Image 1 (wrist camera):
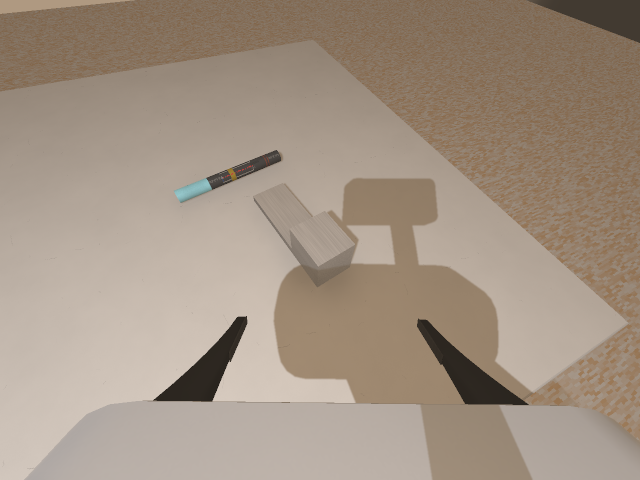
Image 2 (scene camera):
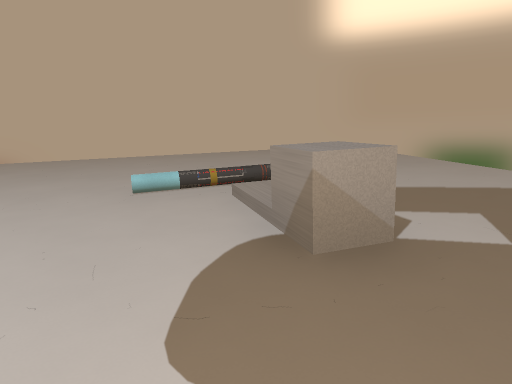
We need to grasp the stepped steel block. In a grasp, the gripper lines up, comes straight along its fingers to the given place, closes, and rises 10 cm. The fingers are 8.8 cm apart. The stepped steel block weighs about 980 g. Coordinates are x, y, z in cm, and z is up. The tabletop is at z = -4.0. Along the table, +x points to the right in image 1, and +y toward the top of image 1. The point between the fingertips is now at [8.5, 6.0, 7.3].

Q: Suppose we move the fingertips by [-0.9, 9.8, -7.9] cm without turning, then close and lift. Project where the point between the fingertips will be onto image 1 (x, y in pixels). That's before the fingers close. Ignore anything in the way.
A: [315, 245]

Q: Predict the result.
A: It swings in the fingers, since they grip too far from its center of mass.

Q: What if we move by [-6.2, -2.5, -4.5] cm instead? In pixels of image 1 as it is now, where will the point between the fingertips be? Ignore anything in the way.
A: [225, 385]

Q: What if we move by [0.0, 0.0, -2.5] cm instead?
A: [329, 334]

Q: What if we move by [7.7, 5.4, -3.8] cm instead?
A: [429, 266]

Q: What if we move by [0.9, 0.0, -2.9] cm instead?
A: [344, 335]

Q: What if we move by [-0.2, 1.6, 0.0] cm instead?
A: [328, 291]

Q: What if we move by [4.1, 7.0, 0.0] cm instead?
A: [390, 217]

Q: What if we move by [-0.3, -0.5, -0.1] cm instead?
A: [326, 331]

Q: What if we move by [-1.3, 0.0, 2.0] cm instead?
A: [307, 307]
